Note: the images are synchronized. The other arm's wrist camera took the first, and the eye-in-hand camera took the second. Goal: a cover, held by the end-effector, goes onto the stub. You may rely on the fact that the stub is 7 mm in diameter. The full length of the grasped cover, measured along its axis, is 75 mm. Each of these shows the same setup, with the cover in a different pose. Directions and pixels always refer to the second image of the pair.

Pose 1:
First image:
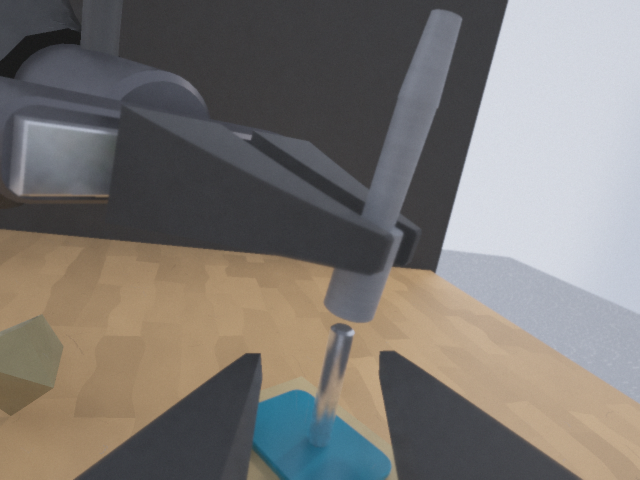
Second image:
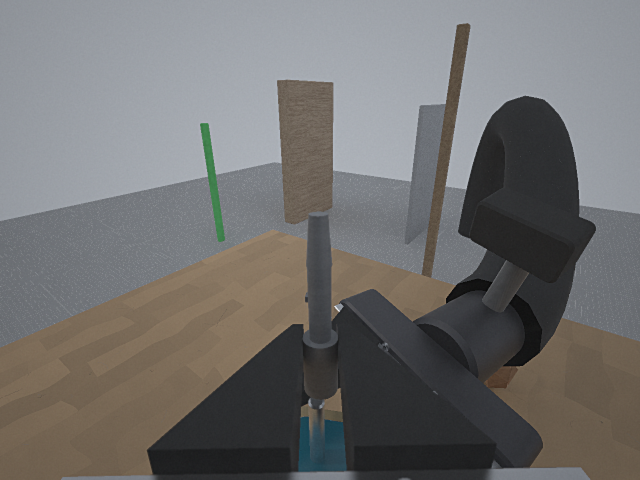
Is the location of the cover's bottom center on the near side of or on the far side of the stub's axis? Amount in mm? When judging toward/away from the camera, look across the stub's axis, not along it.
1.4 mm to the far side
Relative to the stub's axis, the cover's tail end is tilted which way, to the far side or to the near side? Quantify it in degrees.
6.0 degrees to the far side
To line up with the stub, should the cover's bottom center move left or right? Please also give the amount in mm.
2.0 mm left
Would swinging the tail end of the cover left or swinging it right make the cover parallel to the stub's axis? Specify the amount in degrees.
0.2 degrees right
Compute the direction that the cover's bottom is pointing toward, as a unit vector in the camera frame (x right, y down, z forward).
[0.01, 0.95, 0.31]

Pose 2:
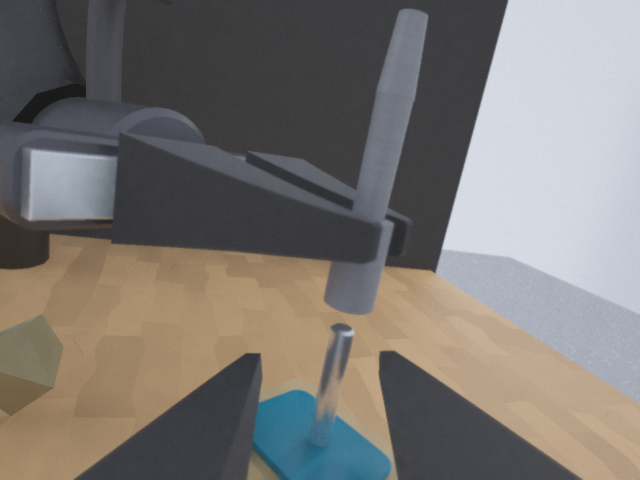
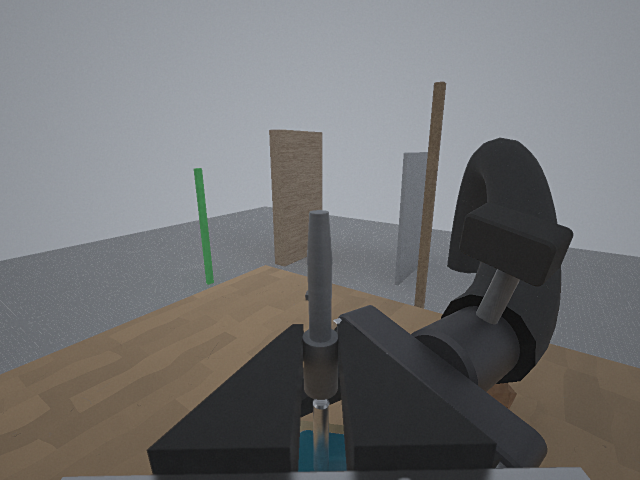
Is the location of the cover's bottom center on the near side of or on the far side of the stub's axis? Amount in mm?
0.0 mm
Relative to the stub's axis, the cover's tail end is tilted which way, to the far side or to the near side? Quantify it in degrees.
0.0 degrees
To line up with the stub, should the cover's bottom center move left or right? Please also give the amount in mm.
0.0 mm
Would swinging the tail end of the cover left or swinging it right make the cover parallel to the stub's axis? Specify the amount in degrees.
0.4 degrees right
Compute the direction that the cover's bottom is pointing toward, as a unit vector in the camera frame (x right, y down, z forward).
[0.01, 0.96, 0.28]

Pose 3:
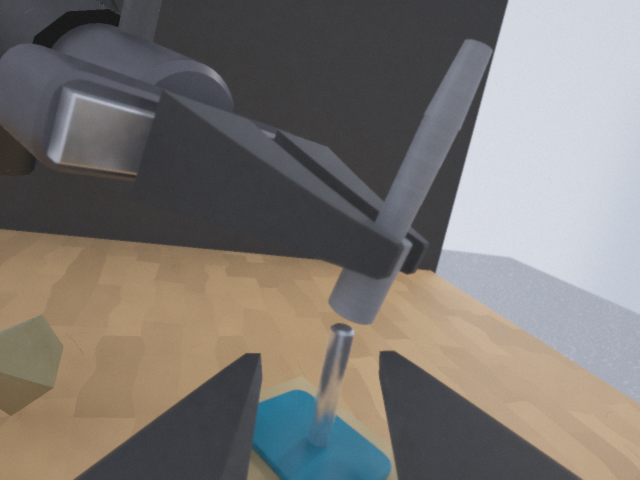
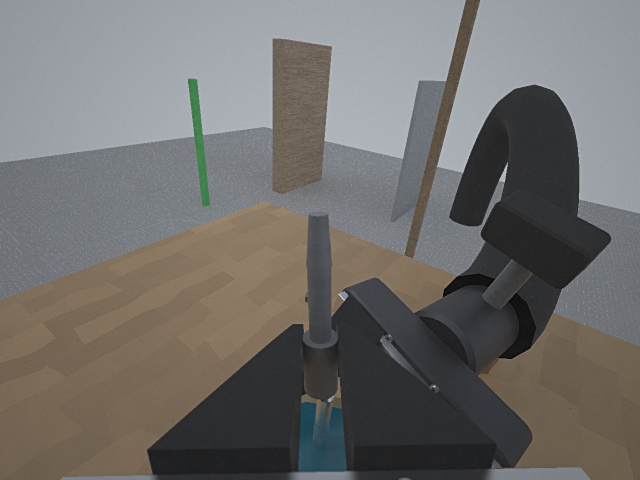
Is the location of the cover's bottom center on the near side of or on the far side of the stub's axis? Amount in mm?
0.4 mm to the near side
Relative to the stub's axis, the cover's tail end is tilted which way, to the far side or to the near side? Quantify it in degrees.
10.5 degrees to the far side
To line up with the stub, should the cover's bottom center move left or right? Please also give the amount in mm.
2.4 mm right
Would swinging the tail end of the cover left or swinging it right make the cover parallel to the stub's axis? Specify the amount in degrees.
6.3 degrees right
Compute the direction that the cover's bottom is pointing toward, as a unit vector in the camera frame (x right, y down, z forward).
[0.01, 0.95, 0.31]

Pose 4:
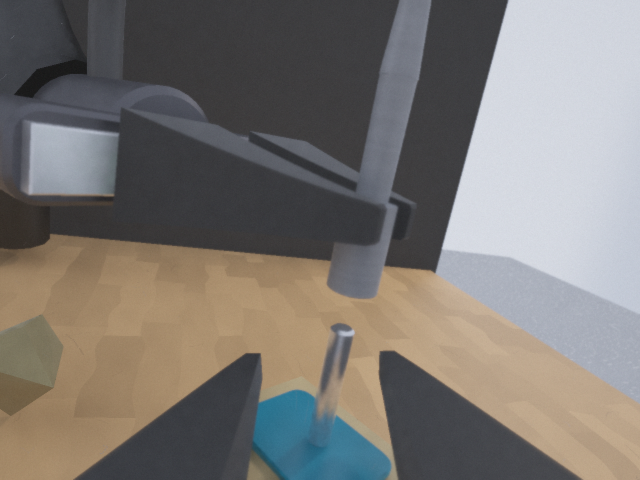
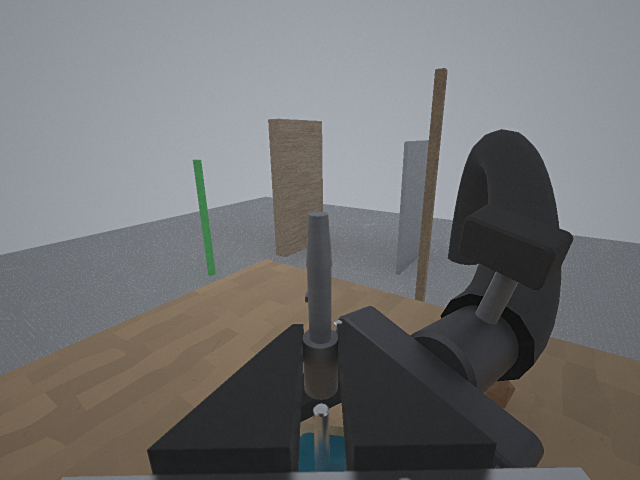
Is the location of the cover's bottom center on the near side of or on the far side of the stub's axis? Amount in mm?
0.0 mm
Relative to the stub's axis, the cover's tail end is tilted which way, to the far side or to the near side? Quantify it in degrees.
0.0 degrees
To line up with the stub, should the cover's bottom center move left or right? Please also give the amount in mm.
0.0 mm
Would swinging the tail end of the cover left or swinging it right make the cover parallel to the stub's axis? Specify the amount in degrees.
0.0 degrees
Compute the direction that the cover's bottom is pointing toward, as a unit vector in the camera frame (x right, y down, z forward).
[0.01, 0.95, 0.31]

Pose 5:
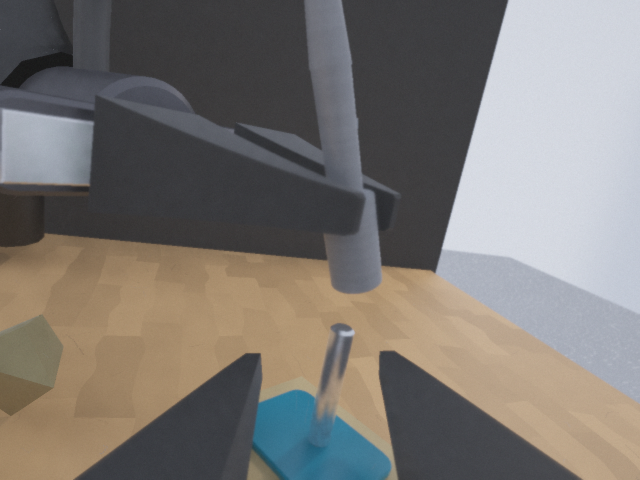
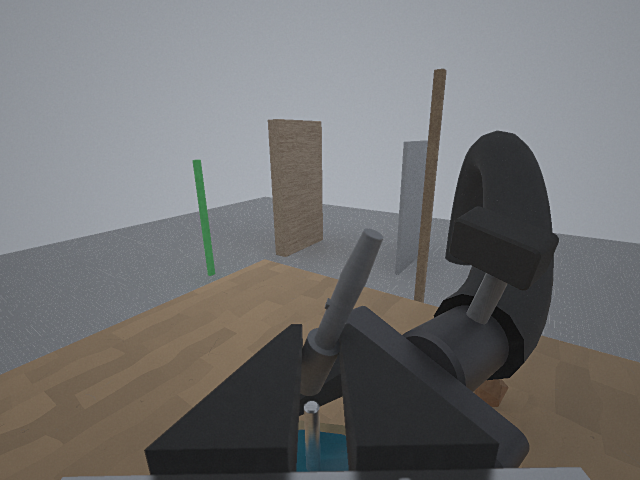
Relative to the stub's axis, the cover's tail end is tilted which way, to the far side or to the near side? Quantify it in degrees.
10.5 degrees to the near side
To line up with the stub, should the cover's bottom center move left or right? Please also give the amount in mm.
2.0 mm right
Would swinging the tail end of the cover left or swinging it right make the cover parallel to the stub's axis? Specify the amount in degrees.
18.5 degrees left
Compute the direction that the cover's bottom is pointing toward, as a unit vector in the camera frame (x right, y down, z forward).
[-0.31, 0.84, 0.44]
